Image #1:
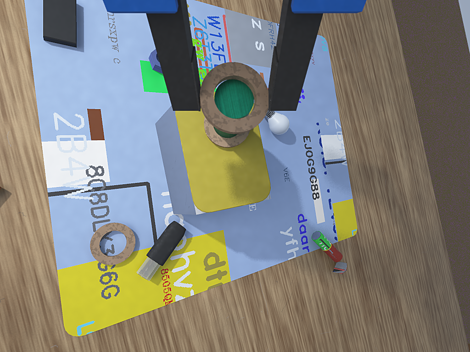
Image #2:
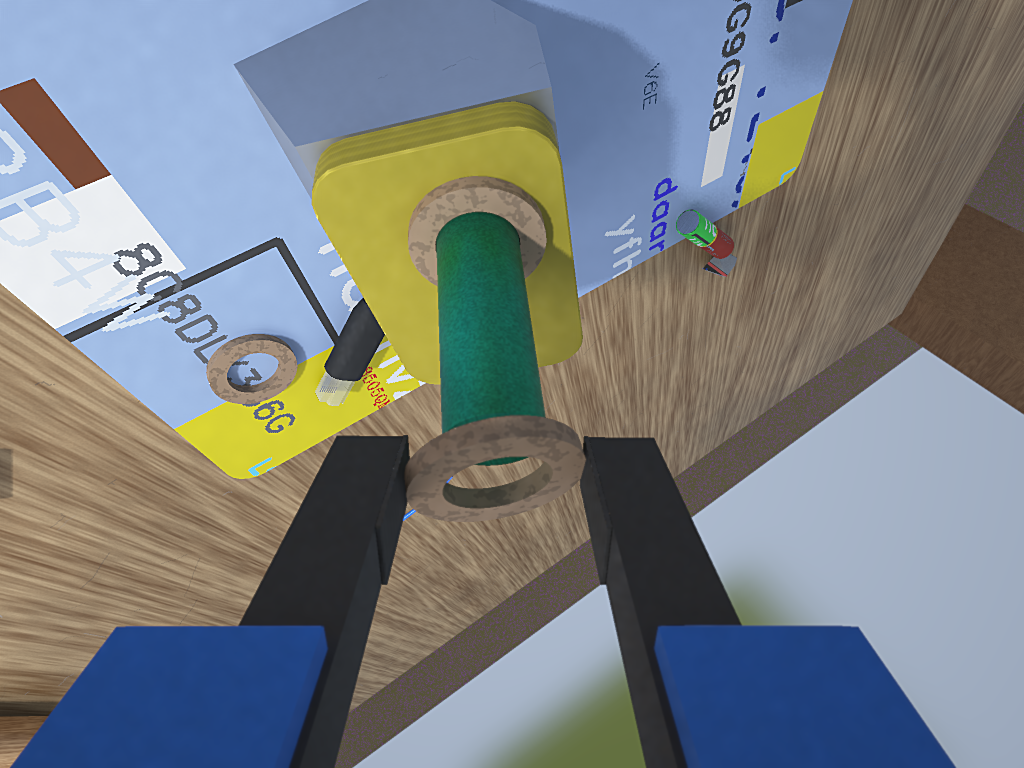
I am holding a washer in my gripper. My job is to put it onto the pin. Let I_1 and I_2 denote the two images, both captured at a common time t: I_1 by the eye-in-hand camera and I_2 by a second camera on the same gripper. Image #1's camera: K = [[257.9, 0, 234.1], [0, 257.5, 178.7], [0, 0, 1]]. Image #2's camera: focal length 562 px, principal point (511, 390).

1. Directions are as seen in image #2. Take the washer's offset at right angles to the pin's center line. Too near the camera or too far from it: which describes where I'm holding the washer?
Too far from it.
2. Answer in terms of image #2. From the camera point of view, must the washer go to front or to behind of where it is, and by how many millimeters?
To front, 1.9 mm
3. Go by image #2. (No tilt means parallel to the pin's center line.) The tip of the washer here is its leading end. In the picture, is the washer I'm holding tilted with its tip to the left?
Yes
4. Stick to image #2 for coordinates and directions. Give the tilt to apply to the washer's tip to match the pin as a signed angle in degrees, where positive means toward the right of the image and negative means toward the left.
+6°
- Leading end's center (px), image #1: (233, 100)
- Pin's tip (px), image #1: (234, 98)
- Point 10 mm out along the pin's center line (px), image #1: (236, 91)
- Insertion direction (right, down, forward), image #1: [-0.09, 0.02, 1.00]
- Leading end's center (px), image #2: (494, 463)
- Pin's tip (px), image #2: (495, 441)
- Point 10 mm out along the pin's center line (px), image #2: (500, 490)
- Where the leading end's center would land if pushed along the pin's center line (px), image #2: (492, 446)
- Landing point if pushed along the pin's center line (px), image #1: (233, 102)
